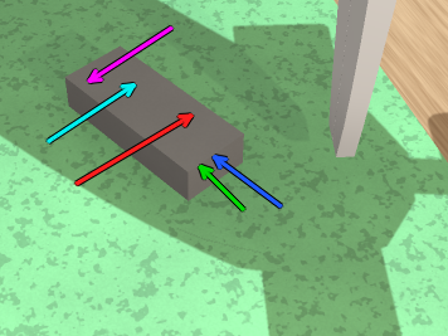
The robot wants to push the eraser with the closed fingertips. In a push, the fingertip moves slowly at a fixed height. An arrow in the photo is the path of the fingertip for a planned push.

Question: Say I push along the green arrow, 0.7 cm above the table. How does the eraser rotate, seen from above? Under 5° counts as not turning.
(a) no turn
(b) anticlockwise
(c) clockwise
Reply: a
